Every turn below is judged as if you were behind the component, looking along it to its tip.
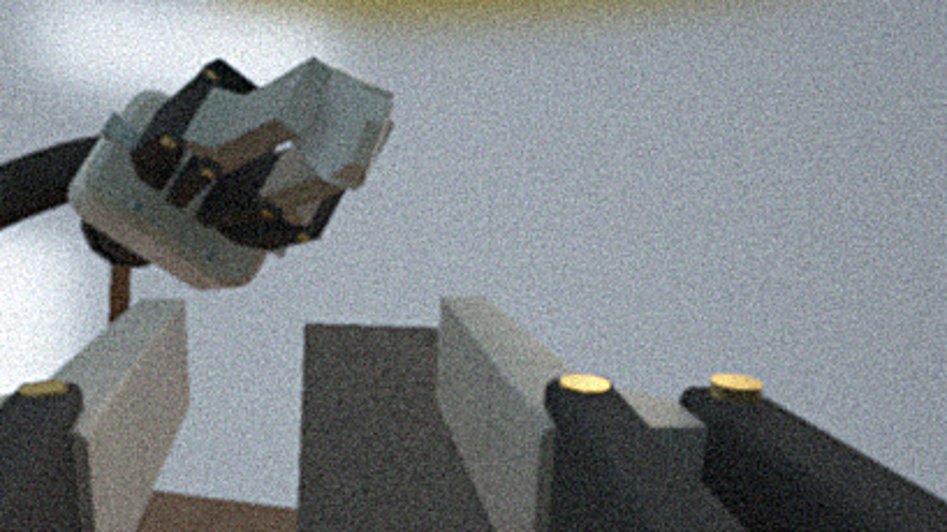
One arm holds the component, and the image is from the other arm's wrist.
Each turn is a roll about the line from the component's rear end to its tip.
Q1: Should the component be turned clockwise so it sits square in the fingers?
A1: No
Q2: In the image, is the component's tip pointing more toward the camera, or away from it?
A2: Toward
